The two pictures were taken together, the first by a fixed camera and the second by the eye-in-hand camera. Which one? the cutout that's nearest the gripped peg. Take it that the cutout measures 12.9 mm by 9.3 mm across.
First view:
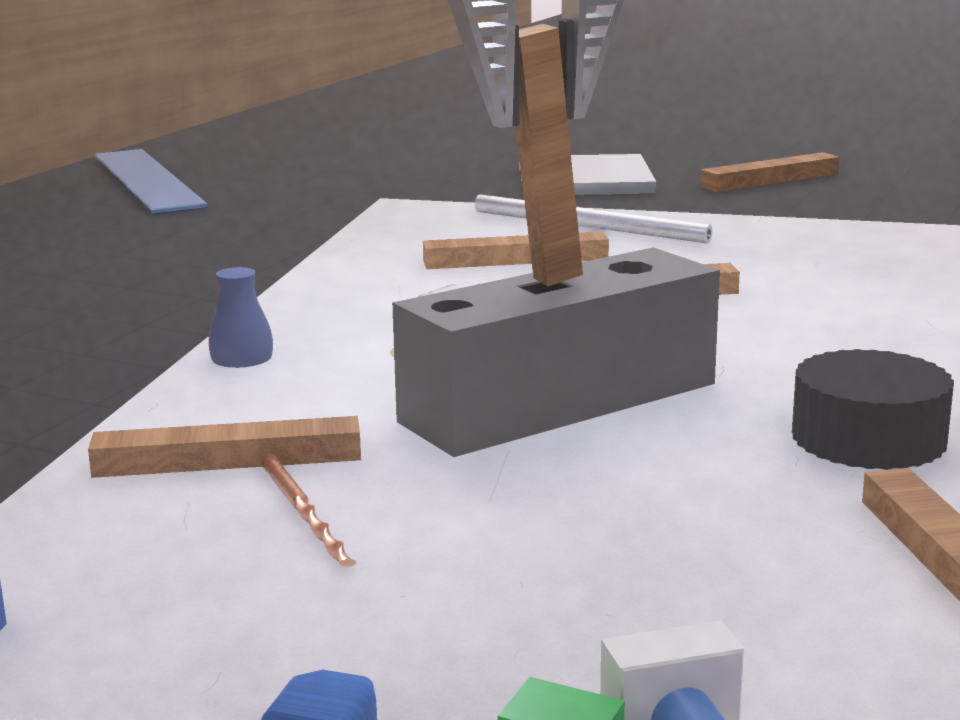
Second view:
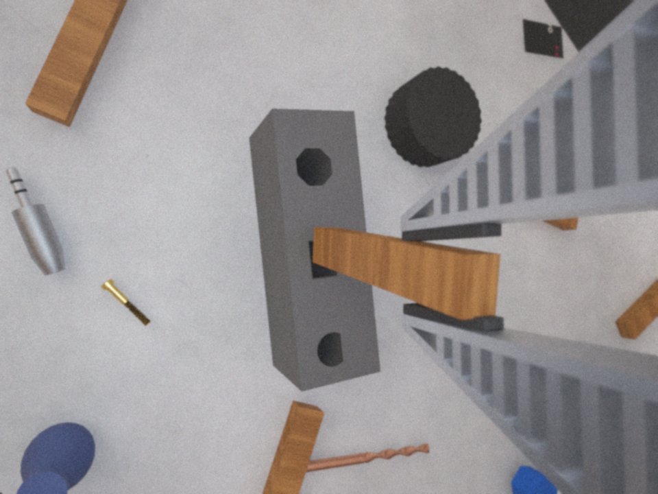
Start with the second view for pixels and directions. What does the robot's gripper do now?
Tilt the gripped peg's back end 8 degrees toward the top of the picture, pivoting on its tip. Turn it 5 degrees anticlockwise, as seen from its back end. Move the gripped peg 4.8 mm toward the bottom of the picture. Then push it straight in.
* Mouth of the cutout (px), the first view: [544, 286]
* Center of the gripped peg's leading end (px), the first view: [558, 276]
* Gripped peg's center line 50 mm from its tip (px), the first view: [540, 111]
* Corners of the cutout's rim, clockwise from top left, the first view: [517, 286], [553, 278], [572, 286], [536, 294]
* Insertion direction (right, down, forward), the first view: [0.01, 0.94, 0.35]
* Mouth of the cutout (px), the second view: [323, 258]
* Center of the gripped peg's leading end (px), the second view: [324, 244]
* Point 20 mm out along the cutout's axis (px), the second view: [348, 258]
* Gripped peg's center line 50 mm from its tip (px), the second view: [409, 267]
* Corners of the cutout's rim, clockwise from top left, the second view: [309, 241], [333, 238], [337, 275], [313, 278]
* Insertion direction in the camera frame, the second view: [-0.39, 0.02, 0.92]
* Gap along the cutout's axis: 2.1 mm
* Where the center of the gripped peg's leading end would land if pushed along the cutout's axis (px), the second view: [322, 244]
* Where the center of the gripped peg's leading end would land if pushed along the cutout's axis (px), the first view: [558, 283]

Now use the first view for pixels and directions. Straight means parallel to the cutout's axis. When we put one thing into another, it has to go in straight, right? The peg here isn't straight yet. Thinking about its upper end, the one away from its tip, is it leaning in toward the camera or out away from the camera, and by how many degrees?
In toward the camera, 5 degrees.

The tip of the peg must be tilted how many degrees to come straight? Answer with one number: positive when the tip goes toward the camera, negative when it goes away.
+5°
